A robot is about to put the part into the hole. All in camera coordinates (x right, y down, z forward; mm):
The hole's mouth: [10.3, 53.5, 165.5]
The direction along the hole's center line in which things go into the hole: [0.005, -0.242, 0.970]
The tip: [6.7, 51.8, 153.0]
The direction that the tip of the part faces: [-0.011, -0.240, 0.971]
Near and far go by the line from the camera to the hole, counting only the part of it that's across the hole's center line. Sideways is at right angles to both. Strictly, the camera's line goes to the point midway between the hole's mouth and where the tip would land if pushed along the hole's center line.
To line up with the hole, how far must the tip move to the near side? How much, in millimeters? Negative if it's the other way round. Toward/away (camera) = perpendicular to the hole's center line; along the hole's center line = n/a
-4.9

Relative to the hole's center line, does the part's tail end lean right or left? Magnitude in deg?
Right, 1 degree

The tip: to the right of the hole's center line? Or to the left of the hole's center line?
Left
